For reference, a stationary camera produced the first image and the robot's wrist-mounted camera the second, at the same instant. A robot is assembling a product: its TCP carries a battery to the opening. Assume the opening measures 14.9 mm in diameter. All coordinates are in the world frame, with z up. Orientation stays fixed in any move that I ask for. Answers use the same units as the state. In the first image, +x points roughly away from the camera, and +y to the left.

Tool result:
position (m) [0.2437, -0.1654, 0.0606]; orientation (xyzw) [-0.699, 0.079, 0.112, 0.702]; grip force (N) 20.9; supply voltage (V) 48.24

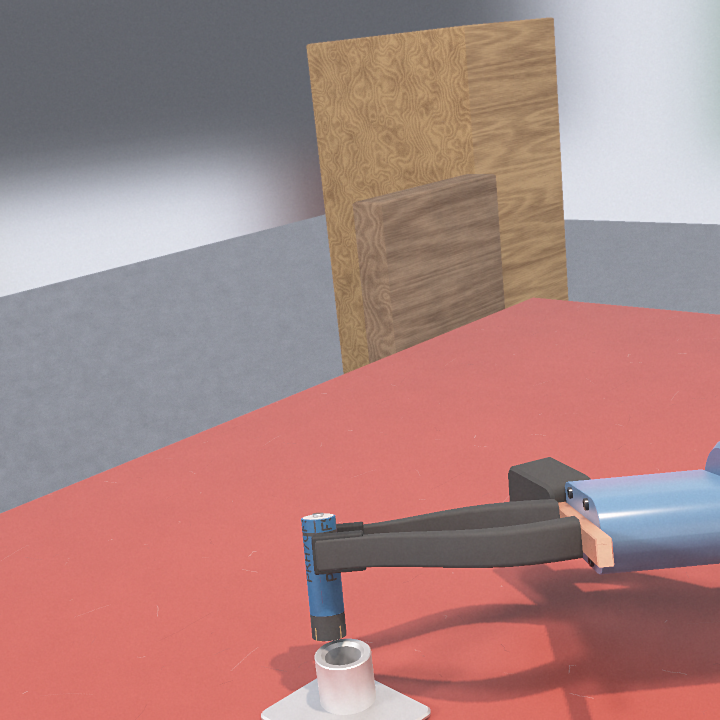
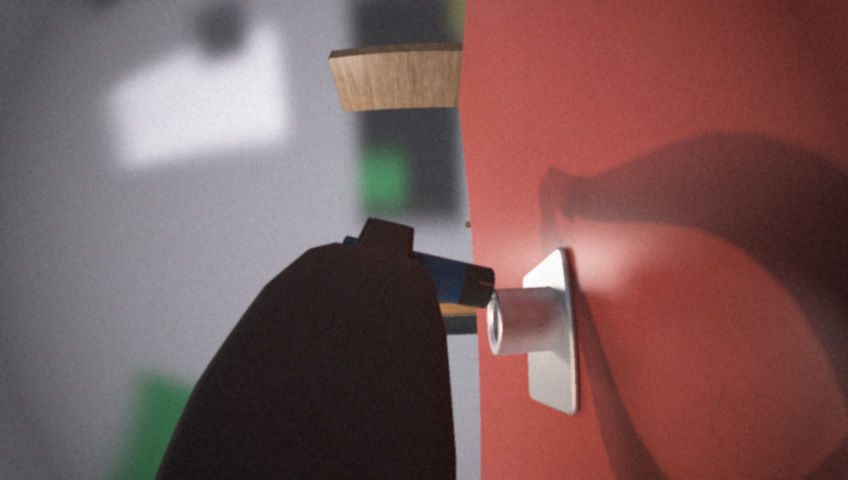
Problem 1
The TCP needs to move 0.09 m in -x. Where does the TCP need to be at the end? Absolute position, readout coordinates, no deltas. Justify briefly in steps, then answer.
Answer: Now at [0.2437, -0.1654, 0.0606]
Move by [-0.0900, 0.0000, 0.0000]
x: 0.2437 - 0.0900 = 0.1537
y: -0.1654 + 0.0000 = -0.1654
z: 0.0606 + 0.0000 = 0.0606
=> [0.1537, -0.1654, 0.0606]
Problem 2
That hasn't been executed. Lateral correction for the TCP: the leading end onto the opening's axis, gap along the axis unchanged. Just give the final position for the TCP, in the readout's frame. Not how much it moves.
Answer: [0.2336, -0.1711, 0.0606]
